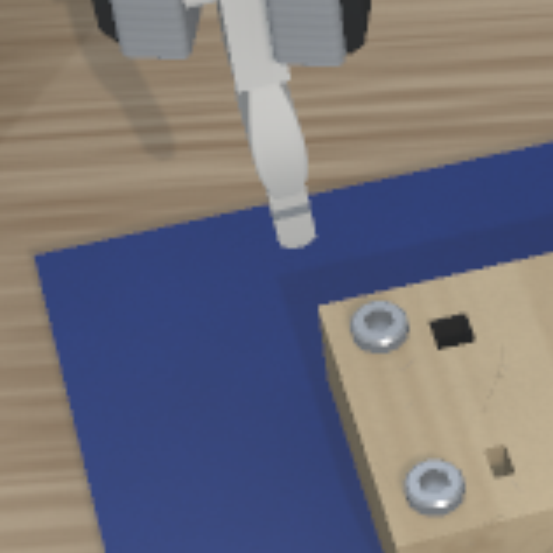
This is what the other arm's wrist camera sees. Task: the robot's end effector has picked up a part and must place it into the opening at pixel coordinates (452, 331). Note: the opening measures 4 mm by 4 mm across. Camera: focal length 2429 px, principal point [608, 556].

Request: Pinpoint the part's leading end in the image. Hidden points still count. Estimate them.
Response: [297, 241]
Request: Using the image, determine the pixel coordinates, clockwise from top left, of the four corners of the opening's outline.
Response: [429, 321], [465, 313], [475, 340], [438, 349]
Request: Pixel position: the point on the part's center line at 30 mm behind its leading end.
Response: [244, 6]
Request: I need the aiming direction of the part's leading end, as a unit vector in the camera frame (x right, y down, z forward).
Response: [0.04, 0.56, 0.83]
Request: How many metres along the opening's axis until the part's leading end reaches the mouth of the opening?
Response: 0.0255 m
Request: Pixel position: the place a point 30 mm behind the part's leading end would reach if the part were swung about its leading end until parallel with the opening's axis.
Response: [264, 2]
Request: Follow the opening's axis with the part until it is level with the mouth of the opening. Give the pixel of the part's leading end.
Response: [320, 408]
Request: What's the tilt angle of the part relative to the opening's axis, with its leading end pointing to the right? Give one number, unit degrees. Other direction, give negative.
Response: 3
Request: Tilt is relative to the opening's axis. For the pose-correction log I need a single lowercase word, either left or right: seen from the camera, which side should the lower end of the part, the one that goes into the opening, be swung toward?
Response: left
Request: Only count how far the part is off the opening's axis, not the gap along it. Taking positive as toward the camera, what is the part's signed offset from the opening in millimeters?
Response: +8.8 mm
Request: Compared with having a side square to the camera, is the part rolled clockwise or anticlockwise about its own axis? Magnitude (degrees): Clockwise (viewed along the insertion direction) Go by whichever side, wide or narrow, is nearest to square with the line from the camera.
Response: Can't tell exactly from this view: somewhere between 10° clockwise and 23° anticlockwise. I'd look again from closer, or from another side.
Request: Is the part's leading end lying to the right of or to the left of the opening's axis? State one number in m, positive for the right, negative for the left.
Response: -0.0146
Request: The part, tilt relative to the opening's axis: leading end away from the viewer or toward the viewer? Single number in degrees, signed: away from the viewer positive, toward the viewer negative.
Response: 1
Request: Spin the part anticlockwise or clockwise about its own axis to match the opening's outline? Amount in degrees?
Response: Hard to tell from this view: probably between 27° clockwise and 6° anticlockwise. A closer look or another angle would help.
